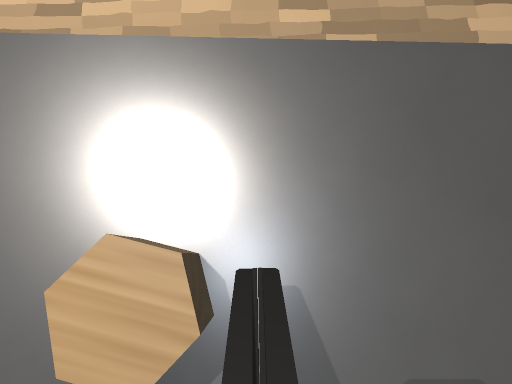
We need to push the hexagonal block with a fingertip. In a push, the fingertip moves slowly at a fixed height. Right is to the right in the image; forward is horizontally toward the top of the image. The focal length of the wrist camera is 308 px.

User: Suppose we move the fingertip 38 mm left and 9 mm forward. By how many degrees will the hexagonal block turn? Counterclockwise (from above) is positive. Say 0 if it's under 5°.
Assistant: 12
